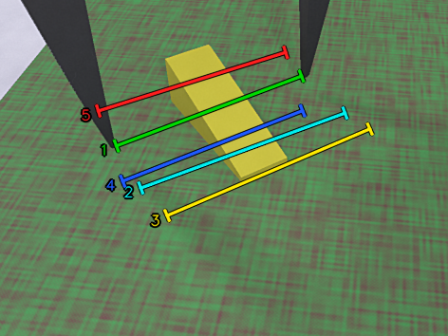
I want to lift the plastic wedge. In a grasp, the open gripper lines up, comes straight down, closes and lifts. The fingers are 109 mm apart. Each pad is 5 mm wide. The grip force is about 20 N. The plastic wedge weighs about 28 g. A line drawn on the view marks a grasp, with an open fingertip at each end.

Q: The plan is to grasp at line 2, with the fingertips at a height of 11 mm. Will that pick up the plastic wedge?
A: No.
